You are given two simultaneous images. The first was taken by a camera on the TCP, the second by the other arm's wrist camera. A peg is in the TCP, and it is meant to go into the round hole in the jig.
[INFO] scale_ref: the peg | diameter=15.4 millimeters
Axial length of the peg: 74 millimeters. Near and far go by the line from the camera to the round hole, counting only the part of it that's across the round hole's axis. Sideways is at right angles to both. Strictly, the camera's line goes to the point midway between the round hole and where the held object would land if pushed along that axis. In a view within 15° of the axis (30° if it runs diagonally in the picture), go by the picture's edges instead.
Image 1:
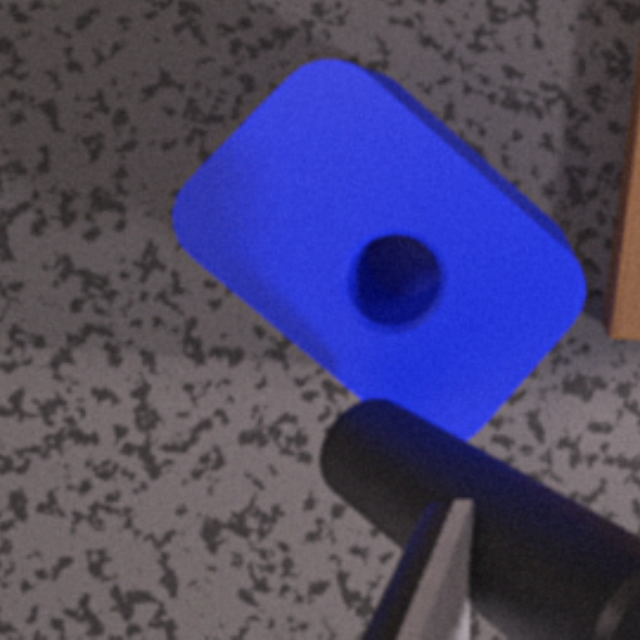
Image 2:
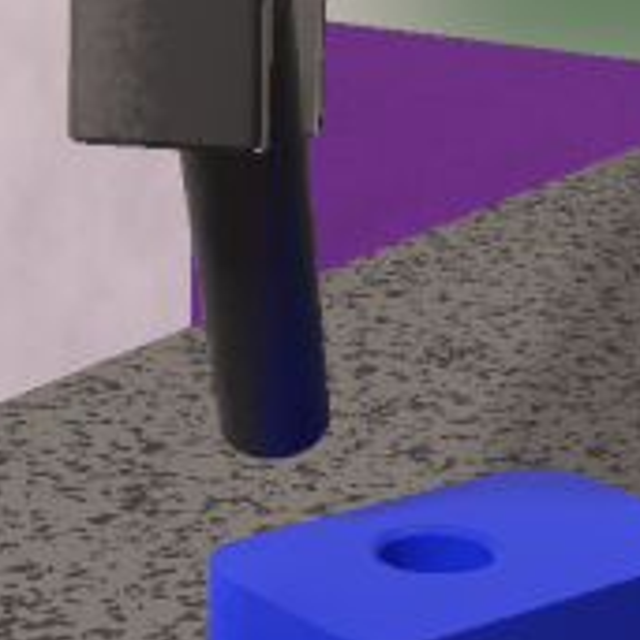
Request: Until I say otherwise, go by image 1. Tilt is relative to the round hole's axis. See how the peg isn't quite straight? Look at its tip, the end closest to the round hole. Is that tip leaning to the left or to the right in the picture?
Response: Left
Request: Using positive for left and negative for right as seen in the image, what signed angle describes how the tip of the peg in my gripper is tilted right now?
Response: 26°
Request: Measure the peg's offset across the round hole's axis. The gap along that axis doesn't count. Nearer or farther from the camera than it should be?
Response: farther
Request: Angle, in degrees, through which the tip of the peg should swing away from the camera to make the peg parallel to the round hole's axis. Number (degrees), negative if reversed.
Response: -15
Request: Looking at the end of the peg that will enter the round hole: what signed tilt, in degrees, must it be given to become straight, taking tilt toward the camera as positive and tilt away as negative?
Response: 15°
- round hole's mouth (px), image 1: (393, 281)
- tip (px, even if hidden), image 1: (365, 446)
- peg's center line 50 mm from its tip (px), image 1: (531, 559)
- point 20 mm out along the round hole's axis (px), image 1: (378, 304)
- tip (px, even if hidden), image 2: (275, 423)
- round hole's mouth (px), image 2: (435, 548)
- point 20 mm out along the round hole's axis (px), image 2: (440, 410)
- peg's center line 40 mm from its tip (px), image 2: (250, 208)
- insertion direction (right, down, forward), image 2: [-0.04, 0.94, 0.34]
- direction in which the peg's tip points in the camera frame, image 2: [0.00, 0.65, 0.76]
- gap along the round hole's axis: 15.7 mm
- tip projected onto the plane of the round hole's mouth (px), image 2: (274, 529)
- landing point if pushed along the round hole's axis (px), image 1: (378, 414)
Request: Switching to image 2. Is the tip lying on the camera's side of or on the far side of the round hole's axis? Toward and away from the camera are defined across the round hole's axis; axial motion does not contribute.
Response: far side
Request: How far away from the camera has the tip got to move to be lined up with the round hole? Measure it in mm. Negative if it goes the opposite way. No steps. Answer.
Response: -6.0
